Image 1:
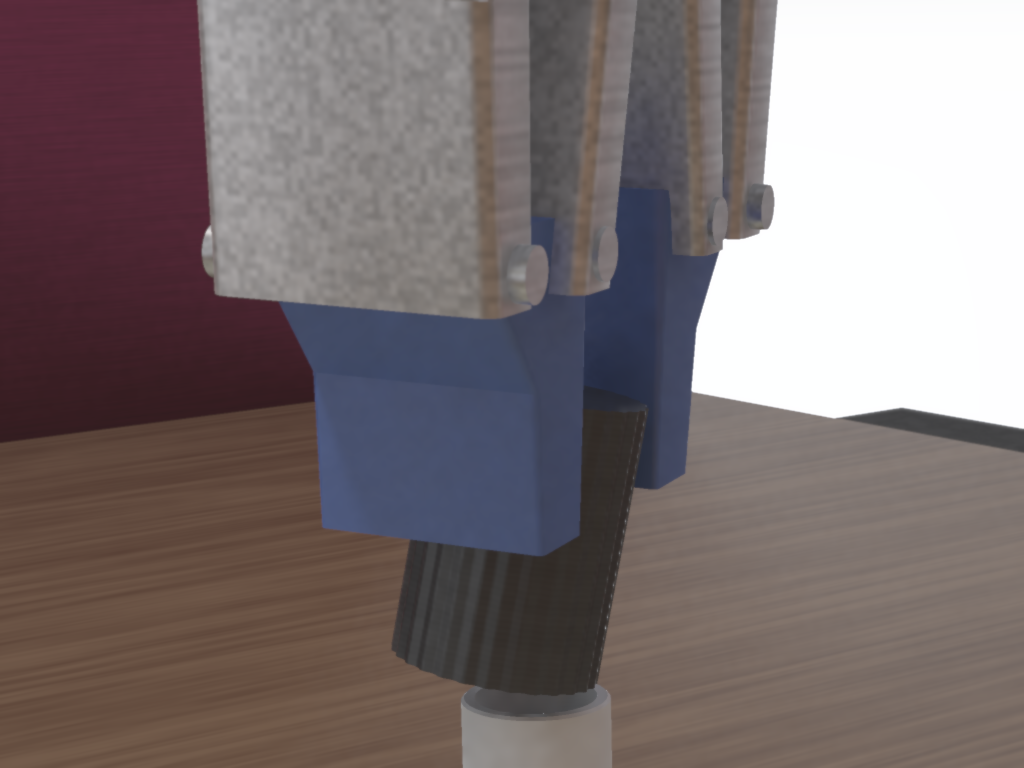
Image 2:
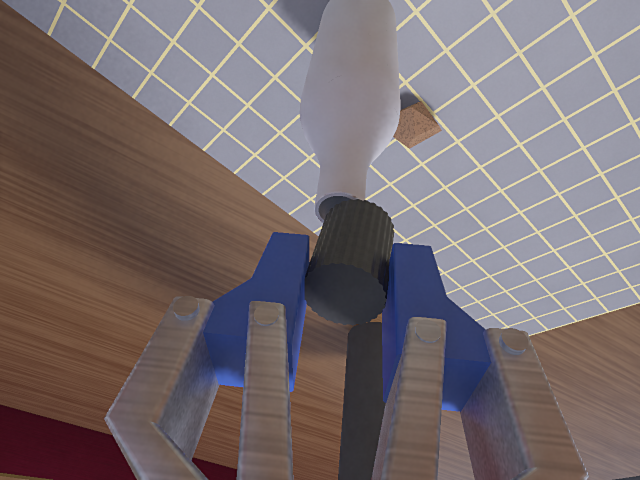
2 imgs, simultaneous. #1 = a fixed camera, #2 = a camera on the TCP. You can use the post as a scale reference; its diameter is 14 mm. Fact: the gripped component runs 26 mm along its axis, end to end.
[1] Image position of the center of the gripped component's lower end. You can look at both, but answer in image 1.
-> (494, 663)
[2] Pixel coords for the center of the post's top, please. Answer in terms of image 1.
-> (535, 695)
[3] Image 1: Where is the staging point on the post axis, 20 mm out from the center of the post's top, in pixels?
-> (531, 485)
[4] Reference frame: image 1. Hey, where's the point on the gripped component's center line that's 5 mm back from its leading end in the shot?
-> (503, 610)
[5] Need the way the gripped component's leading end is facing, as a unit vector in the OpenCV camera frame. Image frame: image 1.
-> [-0.18, 0.98, 0.12]
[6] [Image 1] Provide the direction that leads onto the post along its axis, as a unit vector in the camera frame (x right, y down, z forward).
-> [0.02, 0.99, 0.16]
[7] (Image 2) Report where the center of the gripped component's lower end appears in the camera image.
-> (358, 229)
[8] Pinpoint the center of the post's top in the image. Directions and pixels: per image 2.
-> (339, 211)
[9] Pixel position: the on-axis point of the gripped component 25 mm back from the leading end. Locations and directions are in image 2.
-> (343, 293)
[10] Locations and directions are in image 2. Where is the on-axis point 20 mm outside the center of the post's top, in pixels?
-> (333, 268)
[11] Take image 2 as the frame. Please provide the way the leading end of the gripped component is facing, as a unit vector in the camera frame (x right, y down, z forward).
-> [0.21, -0.59, 0.78]
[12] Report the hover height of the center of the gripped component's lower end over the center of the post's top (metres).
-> 0.0045 m
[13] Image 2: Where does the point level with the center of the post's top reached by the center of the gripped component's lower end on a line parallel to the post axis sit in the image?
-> (359, 217)
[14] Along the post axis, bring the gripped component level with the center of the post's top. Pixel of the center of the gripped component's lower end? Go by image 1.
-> (495, 710)
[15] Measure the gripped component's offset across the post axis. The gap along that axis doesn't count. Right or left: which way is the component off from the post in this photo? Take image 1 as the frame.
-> It's off to the left.
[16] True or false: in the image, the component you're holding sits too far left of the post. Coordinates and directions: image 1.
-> True
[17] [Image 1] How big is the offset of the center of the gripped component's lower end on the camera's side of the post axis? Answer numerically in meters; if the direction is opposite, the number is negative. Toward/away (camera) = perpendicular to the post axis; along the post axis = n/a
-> 0.0045
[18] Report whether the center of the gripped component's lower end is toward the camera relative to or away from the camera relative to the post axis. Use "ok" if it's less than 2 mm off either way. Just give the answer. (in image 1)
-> Toward
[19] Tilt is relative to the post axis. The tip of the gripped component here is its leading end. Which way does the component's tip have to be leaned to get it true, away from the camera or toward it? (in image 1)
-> Away
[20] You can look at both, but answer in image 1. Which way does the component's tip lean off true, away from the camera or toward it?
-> Toward
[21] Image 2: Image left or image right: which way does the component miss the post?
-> Image right
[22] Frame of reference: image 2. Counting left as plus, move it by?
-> 5.6 mm
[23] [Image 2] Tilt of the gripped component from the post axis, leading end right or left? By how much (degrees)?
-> Right, 6°
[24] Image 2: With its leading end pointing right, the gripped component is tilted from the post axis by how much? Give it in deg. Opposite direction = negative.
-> 6
